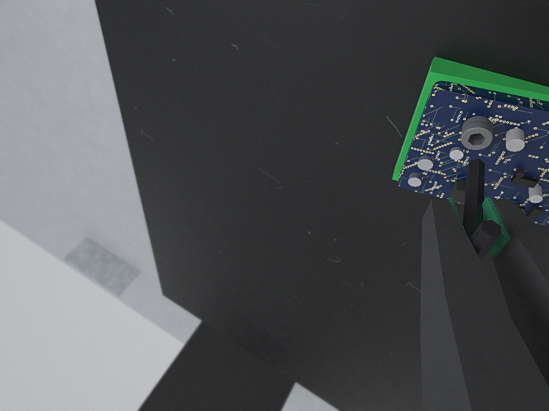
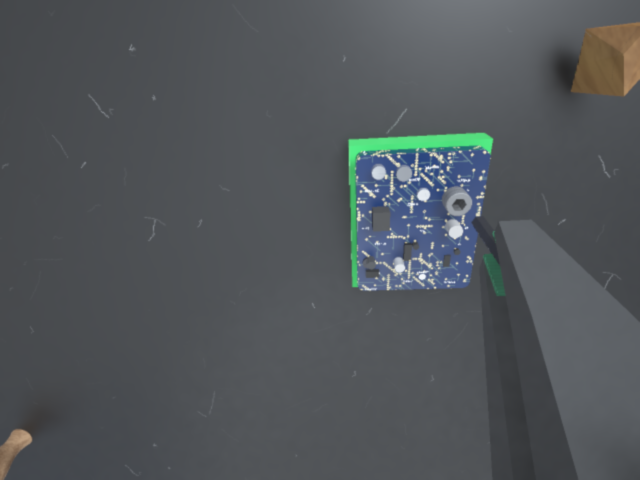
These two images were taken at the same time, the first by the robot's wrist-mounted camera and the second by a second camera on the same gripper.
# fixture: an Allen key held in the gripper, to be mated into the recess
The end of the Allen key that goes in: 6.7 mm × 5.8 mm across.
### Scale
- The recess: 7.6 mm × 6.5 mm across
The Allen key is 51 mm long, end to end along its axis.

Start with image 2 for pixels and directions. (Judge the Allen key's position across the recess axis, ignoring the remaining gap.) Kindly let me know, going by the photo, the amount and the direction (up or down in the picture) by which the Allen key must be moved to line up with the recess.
Down, 1 mm
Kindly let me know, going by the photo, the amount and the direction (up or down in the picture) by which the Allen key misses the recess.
Up, 1 mm
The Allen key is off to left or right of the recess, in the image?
Right
